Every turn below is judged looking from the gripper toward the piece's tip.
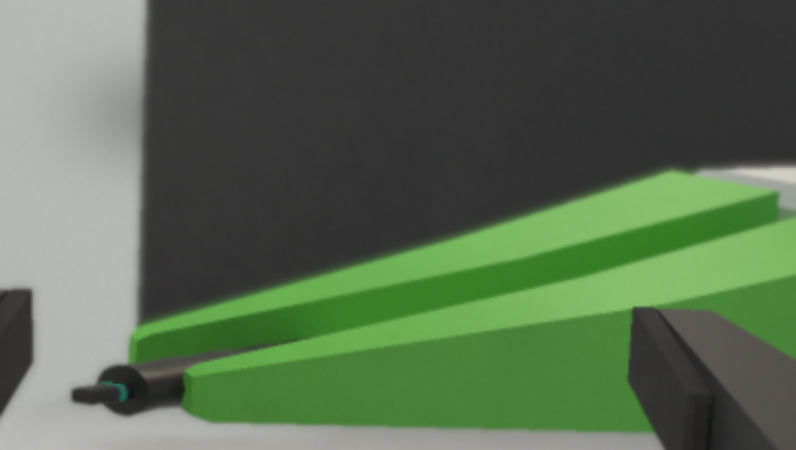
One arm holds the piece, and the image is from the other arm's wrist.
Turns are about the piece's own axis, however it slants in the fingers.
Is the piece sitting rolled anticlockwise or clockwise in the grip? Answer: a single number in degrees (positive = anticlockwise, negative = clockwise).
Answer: -11
